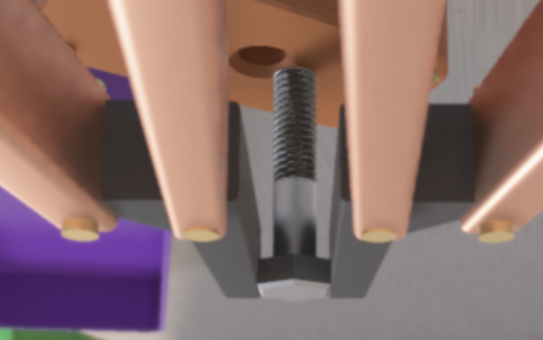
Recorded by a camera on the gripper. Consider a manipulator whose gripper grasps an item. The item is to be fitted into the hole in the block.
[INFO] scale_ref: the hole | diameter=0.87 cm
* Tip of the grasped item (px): [295, 75]
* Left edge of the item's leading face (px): [273, 74]
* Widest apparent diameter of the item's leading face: 42 px
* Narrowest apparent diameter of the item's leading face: 20 px
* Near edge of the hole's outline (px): [261, 50]
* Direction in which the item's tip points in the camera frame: [-0.01, -0.99, 0.16]
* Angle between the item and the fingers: 92°
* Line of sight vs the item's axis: 63°
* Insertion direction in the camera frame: [-0.01, -0.99, 0.16]
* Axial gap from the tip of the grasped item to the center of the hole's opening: 1.4 mm
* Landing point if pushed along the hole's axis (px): [295, 67]

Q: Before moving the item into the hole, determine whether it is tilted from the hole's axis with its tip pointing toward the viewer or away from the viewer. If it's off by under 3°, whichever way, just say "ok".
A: ok

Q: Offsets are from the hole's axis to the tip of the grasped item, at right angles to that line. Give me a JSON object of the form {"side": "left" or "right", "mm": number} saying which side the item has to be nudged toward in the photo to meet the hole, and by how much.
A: {"side": "left", "mm": 5.9}

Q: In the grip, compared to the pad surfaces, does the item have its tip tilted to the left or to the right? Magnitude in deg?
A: 0°

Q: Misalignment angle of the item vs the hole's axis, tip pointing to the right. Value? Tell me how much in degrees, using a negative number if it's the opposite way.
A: 0

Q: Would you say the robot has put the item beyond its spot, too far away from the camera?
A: Yes

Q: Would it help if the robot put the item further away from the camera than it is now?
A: No
